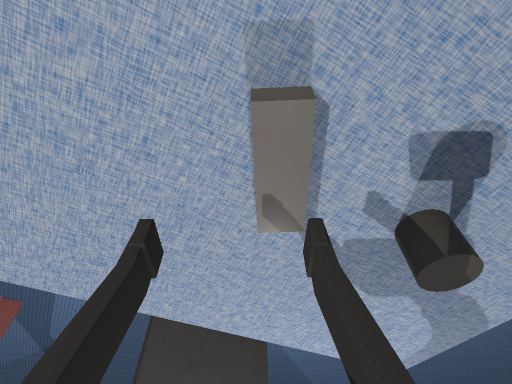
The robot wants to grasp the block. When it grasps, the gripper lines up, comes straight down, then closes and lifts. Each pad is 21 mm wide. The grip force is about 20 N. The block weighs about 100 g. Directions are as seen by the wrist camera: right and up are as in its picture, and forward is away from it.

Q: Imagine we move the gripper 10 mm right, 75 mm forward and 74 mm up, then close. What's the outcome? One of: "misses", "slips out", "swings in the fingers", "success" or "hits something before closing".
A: hits something before closing
